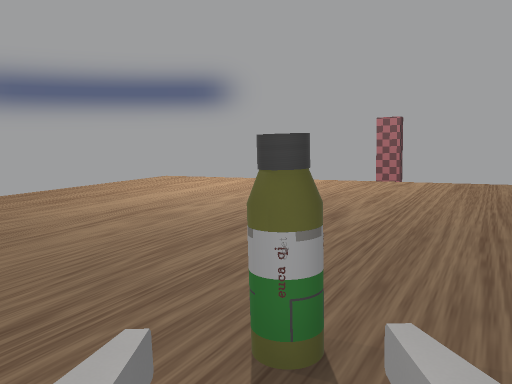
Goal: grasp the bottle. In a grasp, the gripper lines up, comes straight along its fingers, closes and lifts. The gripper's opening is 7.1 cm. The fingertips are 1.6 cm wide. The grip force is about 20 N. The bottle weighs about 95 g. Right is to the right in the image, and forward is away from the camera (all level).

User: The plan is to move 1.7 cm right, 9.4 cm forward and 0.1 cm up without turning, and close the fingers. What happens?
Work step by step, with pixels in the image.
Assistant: Open fingertips: [229, 257] and [360, 253]
Their height above the table: 5.5 cm
Way in: clear.
The fingers overlap it by 1.9 cm from their tips.
Width at the pads: 4.0 cm
Once gripped, the pads press on it about 5° from head-on.
Weight: about 95 g
Center of mass: [285, 256]
The pads can hold that.
Answer: It's held firmly, and lifts cleanly.

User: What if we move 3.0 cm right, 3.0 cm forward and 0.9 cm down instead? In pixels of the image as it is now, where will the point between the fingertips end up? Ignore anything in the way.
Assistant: [343, 328]
